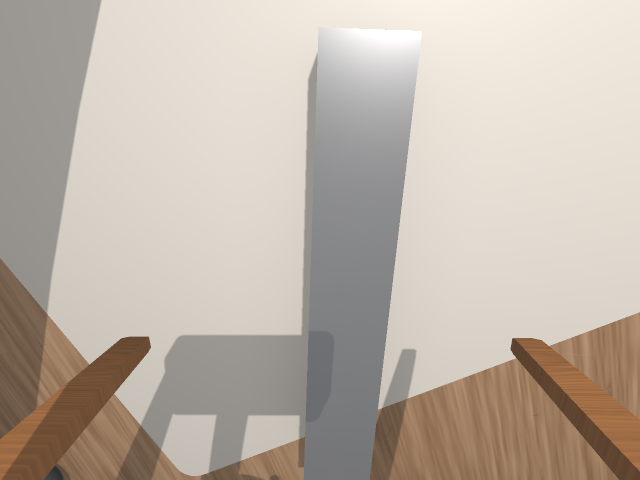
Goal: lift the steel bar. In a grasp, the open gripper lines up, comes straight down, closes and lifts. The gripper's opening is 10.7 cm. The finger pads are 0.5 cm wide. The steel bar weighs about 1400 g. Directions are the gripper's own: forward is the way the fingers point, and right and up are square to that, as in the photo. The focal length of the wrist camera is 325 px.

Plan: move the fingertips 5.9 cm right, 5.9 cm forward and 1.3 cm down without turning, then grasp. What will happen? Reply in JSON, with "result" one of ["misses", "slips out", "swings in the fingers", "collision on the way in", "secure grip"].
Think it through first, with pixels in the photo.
Open fingertips: [339, 292] and [566, 292]
Their height above the table: 1.3 cm
Way in: a finger hits the steel bar at [339, 305].
Answer: {"result": "collision on the way in"}
